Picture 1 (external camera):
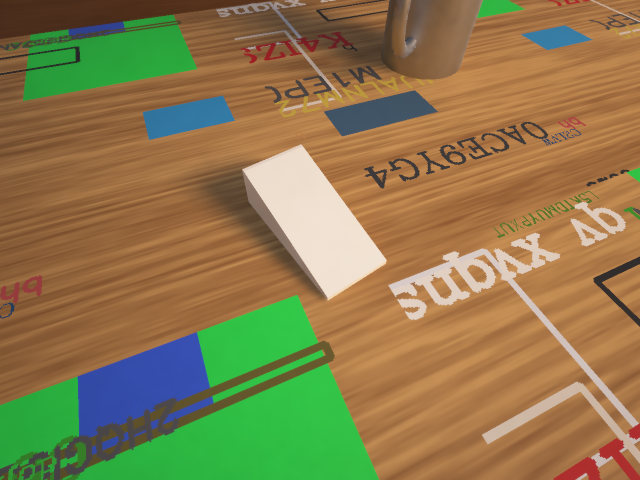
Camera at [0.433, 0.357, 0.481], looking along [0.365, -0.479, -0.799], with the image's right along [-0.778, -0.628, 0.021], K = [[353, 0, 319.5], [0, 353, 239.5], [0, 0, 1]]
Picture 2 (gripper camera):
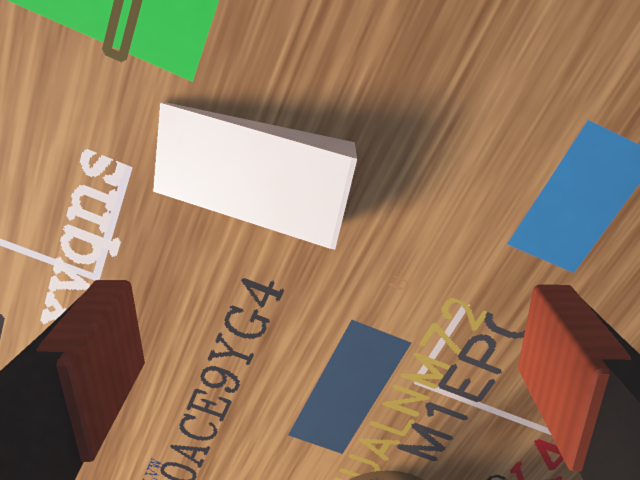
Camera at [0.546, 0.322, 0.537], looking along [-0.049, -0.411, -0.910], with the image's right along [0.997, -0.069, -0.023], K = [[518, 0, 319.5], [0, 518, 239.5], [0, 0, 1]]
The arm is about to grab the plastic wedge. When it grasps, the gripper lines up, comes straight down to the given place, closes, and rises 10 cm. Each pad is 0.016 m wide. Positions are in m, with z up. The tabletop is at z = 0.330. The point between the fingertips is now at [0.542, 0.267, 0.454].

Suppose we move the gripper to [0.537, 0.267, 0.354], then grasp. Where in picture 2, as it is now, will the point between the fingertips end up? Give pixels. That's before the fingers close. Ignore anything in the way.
[318, 170]

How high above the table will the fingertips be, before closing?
0.024 m

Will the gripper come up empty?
Yes.

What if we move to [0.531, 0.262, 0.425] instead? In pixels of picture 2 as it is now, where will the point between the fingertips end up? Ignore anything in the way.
[288, 276]

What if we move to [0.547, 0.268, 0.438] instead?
[353, 276]
